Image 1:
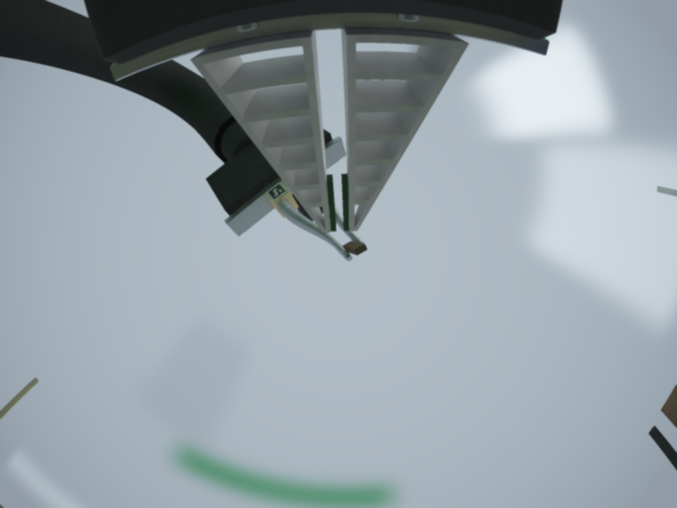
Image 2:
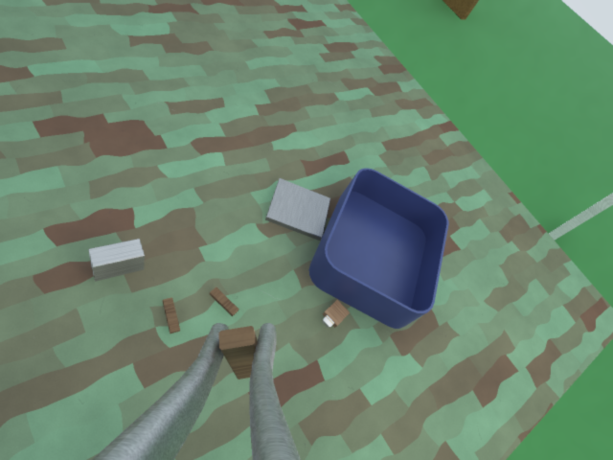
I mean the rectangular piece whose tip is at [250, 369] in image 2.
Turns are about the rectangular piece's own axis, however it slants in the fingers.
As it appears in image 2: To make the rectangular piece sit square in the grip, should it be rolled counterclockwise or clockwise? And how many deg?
Clockwise, 10°

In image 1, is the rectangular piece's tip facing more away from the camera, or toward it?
Toward

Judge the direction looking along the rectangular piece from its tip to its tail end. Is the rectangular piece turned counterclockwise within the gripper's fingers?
No

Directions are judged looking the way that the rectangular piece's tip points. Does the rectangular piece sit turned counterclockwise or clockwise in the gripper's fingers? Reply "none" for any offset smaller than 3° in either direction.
Counterclockwise
